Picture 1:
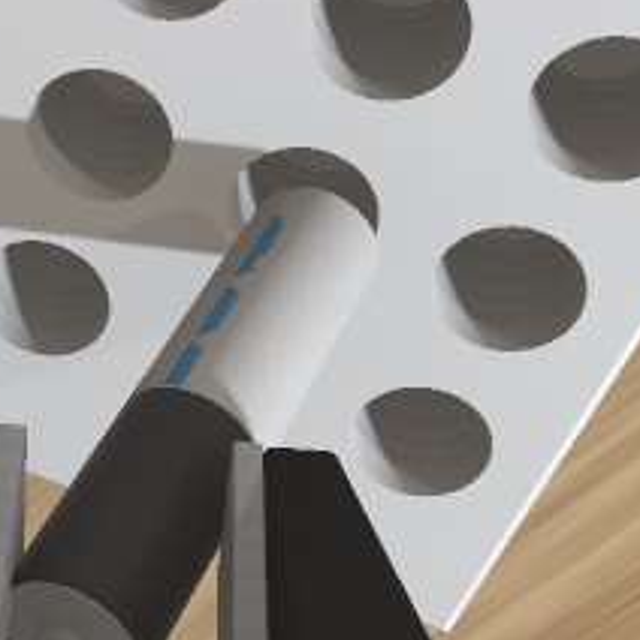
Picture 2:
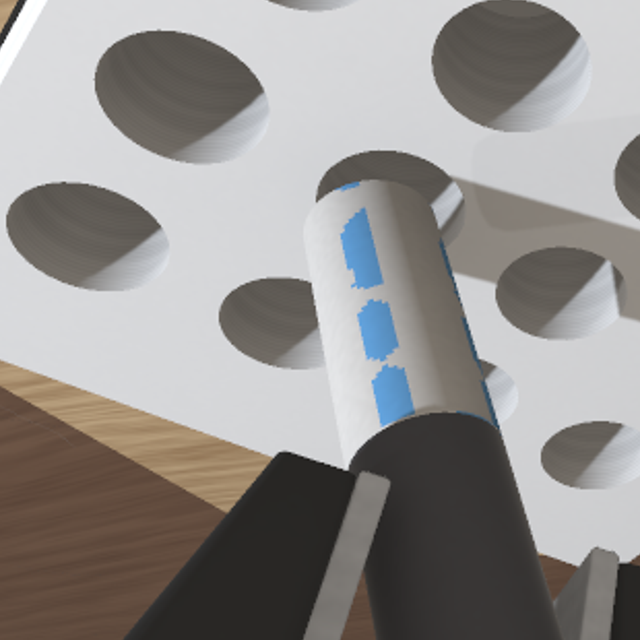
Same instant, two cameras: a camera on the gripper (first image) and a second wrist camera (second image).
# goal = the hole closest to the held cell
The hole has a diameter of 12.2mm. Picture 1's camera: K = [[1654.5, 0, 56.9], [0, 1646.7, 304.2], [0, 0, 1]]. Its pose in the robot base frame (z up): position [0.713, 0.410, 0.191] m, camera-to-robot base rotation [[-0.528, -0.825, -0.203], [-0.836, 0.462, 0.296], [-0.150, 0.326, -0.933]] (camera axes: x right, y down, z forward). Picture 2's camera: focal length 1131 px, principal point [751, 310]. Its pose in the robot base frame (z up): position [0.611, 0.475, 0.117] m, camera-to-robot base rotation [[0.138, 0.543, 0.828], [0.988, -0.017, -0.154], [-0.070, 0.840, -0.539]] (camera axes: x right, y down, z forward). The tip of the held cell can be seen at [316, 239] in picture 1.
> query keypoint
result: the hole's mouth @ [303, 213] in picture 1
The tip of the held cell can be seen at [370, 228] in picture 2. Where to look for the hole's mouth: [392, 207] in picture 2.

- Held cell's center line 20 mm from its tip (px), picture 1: [219, 396]
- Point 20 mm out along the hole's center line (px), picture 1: [270, 355]
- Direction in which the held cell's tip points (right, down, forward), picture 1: [0.45, -0.59, 0.67]
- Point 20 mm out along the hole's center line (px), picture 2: [365, 385]
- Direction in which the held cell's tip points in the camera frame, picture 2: [-0.37, -0.68, 0.64]
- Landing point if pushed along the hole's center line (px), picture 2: [375, 201]
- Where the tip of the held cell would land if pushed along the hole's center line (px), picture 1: [321, 217]
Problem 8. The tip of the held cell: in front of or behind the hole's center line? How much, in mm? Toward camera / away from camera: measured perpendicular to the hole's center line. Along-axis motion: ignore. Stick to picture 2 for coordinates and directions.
0.4 mm in front
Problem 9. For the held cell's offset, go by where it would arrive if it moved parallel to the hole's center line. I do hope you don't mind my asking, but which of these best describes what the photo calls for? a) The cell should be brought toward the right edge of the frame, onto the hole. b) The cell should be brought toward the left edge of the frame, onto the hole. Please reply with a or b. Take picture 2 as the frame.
a
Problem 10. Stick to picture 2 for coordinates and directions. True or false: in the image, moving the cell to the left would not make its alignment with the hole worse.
False
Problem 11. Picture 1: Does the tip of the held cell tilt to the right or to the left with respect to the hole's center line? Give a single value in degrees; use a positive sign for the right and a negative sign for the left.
13
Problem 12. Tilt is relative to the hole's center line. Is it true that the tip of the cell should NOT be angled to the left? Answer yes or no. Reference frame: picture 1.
no
